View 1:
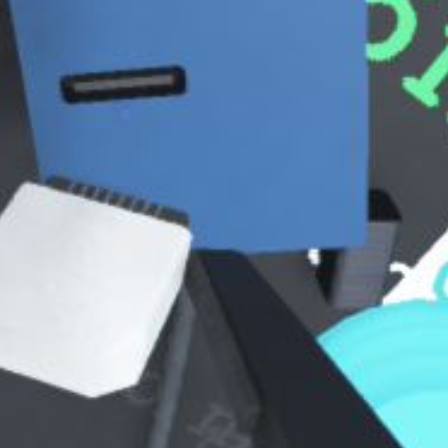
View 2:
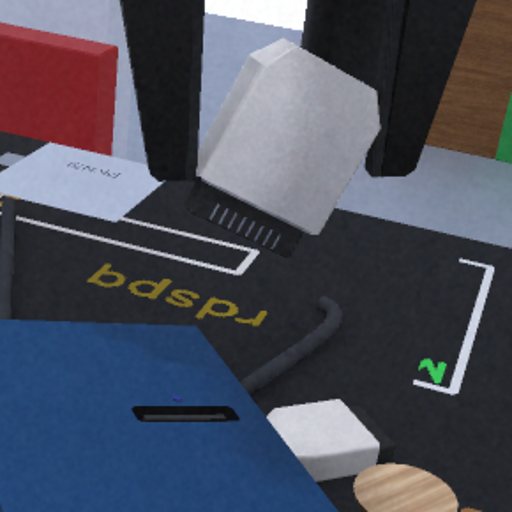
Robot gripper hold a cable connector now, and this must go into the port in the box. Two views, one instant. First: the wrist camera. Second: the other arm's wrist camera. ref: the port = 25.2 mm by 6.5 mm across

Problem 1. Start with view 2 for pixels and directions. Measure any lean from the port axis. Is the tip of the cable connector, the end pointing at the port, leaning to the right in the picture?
No

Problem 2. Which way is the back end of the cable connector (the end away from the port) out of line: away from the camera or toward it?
Away from the camera
